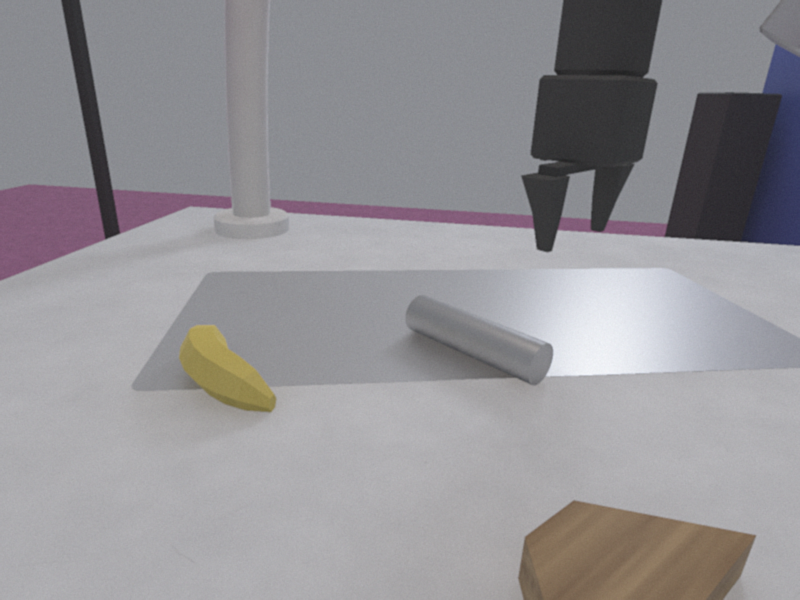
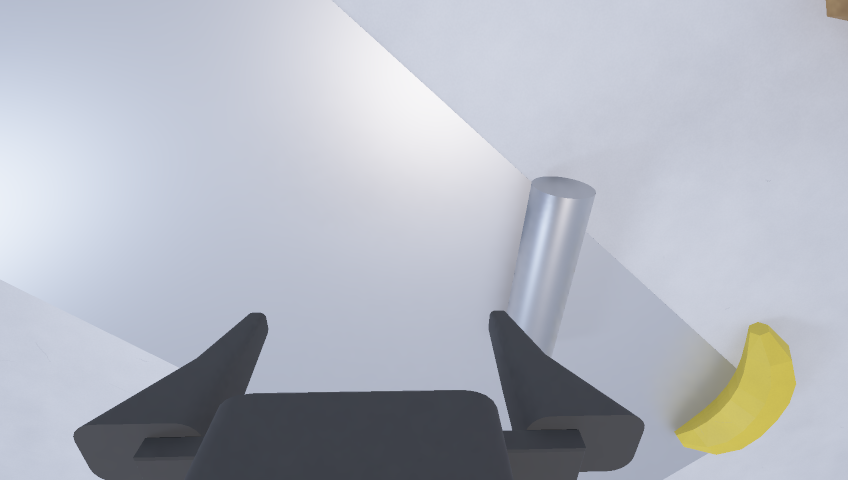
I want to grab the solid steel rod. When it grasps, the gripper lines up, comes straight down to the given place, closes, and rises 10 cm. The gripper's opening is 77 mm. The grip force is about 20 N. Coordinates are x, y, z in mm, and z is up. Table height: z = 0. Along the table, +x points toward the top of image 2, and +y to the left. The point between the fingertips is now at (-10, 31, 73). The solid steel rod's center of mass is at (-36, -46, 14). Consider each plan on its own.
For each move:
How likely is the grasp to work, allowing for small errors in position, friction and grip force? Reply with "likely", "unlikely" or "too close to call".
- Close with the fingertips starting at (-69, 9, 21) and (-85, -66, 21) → unlikely
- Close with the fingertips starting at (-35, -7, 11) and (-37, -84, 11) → likely
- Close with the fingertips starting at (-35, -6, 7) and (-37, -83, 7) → likely
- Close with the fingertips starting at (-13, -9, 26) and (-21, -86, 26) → unlikely
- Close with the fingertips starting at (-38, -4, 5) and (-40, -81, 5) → likely
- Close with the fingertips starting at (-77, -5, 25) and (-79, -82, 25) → unlikely
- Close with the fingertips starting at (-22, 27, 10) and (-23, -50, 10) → unlikely
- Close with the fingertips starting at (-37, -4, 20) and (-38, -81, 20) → too close to call
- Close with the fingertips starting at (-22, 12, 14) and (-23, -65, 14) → likely
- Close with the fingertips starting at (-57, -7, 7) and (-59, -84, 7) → likely
